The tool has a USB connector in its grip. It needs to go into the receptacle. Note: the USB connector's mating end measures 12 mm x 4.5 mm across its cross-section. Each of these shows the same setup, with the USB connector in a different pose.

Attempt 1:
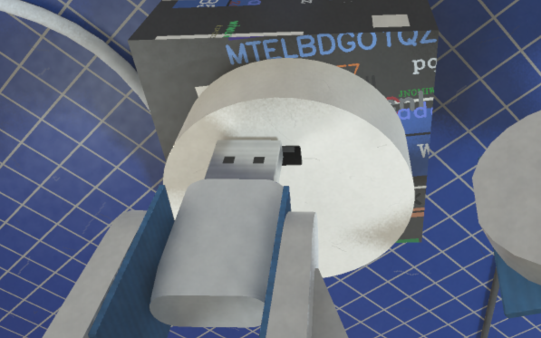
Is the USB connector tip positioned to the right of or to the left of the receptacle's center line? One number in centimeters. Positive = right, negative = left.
-0.38
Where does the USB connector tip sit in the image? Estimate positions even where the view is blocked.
(250,148)

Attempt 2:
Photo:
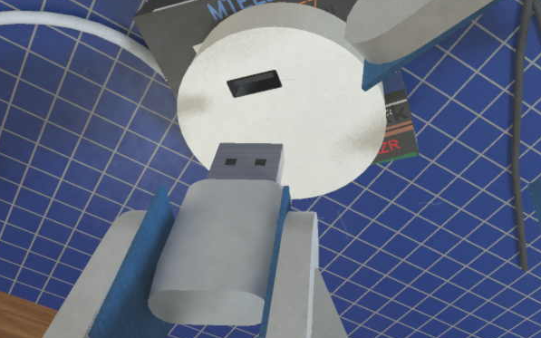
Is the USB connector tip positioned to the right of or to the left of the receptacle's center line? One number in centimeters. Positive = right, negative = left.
0.36
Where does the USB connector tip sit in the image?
(252,151)

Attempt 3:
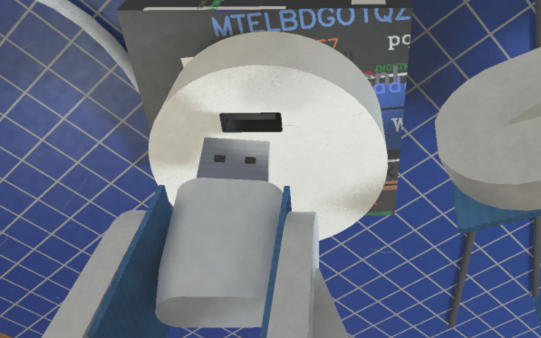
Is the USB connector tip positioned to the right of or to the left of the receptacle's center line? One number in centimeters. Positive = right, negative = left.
-0.15
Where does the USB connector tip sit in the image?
(237,147)
